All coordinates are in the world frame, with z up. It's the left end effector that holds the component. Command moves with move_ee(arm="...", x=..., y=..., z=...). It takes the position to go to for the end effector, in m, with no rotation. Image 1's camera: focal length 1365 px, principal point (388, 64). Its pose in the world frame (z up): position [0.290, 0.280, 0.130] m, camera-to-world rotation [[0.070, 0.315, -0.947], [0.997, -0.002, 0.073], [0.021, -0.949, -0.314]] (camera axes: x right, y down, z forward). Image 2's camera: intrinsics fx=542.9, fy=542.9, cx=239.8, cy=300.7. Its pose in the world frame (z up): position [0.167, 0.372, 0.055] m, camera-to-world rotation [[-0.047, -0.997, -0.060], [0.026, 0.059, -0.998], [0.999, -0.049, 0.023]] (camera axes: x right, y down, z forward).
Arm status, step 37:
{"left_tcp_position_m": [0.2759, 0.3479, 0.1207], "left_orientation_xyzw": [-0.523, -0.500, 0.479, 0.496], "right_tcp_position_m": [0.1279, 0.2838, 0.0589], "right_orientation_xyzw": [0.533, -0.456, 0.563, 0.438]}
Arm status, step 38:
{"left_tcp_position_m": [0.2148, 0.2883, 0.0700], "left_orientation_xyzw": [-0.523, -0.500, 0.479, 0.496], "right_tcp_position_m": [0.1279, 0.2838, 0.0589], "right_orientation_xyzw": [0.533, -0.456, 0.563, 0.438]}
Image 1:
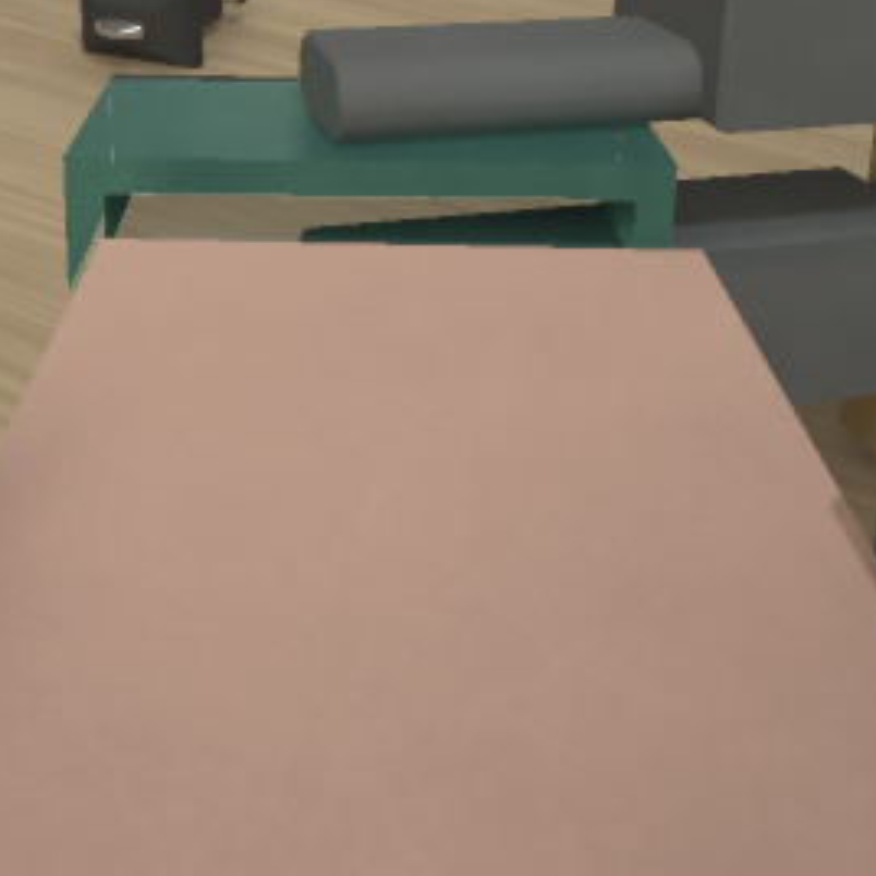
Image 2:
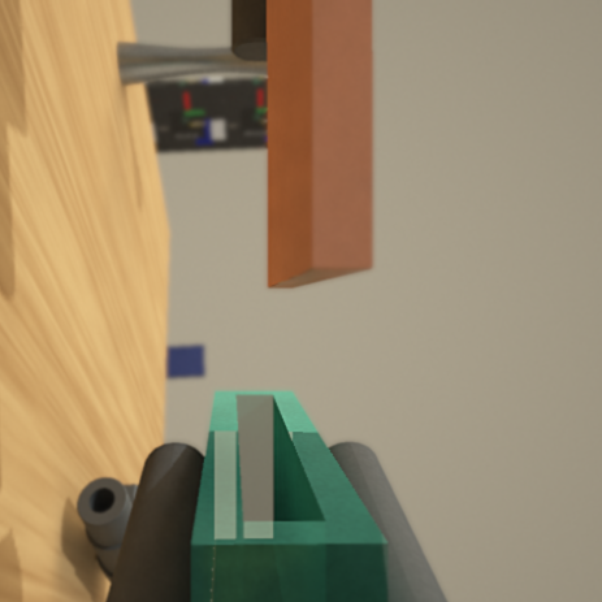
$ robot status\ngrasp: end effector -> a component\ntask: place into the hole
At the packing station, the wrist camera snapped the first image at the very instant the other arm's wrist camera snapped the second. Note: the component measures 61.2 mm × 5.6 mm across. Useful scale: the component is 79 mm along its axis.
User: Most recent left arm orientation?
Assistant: [-0.523, -0.500, 0.479, 0.496]
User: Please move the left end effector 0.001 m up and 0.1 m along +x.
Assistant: move_ee(arm="left", x=0.3148, y=0.2883, z=0.0710)
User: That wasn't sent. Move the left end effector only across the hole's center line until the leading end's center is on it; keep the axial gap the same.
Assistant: move_ee(arm="left", x=0.2149, y=0.2856, z=0.0648)
